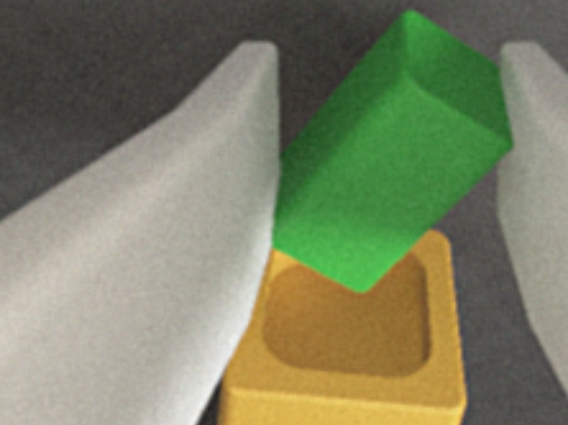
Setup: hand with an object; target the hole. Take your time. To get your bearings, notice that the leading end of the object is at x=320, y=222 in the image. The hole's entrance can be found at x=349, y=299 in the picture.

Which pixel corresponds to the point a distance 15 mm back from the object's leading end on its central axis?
x=391, y=146
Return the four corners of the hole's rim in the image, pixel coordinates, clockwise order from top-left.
x=276, y=230, x=424, y=246, x=434, y=382, x=256, y=365
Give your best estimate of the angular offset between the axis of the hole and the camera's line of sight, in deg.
42
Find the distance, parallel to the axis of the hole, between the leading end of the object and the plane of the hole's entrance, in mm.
12.0 mm
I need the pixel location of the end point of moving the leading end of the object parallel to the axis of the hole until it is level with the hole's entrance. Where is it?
x=308, y=292
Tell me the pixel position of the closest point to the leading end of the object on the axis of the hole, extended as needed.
x=362, y=230
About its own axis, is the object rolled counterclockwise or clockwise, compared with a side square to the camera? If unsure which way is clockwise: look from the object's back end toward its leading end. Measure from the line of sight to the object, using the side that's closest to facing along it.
counterclockwise
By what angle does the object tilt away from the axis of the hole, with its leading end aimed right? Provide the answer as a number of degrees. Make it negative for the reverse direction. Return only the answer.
-27
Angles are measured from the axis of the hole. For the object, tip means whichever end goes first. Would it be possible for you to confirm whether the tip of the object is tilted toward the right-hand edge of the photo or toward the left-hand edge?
It is tilted toward the left-hand edge.
